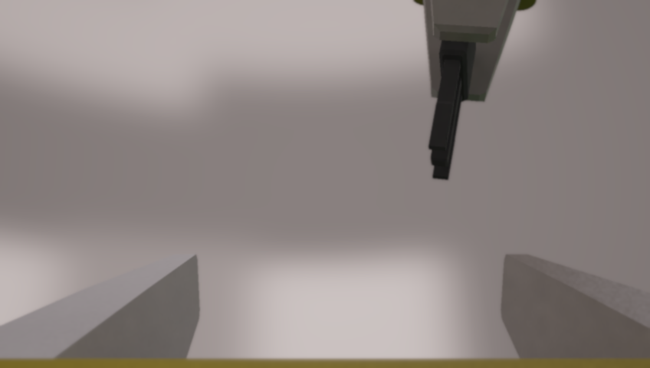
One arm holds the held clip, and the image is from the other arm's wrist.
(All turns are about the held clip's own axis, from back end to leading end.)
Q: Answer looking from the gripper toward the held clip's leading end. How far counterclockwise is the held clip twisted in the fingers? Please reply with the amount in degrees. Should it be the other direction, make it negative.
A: -5
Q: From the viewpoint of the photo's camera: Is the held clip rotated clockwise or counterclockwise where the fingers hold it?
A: counterclockwise
